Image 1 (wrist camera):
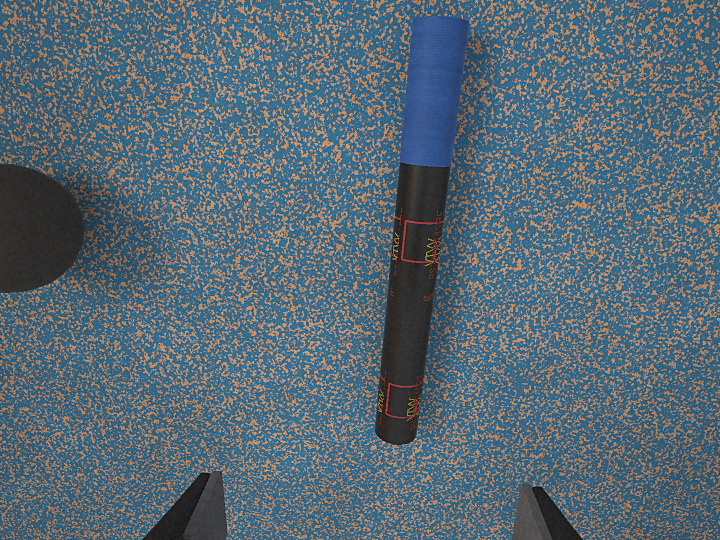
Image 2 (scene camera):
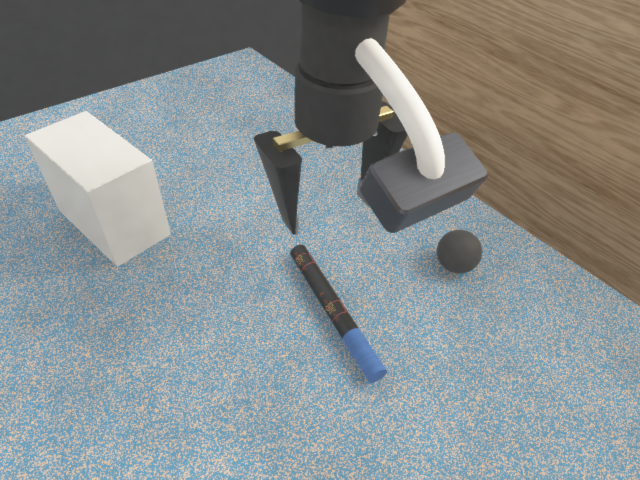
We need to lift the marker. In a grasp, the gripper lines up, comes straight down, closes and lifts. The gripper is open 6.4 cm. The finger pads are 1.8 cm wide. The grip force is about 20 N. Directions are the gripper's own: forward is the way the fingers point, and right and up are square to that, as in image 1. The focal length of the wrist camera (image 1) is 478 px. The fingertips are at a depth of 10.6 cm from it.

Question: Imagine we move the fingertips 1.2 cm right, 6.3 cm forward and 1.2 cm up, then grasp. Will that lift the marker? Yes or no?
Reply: No
